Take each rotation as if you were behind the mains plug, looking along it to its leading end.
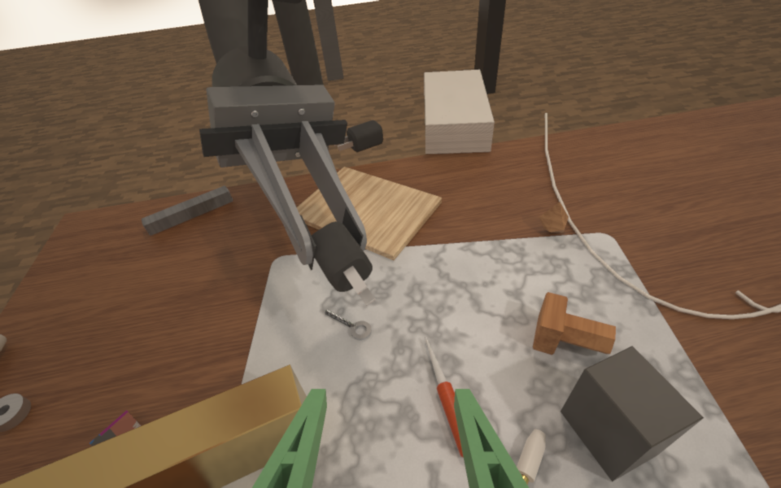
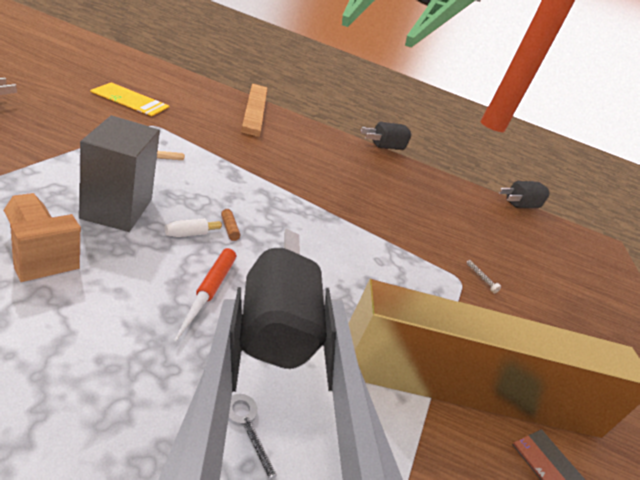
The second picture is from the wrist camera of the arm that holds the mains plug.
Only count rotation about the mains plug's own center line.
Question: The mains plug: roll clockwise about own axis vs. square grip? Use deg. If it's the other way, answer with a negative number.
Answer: 28.9
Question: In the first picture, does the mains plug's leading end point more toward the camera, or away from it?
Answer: toward
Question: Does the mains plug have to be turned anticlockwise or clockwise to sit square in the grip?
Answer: anticlockwise
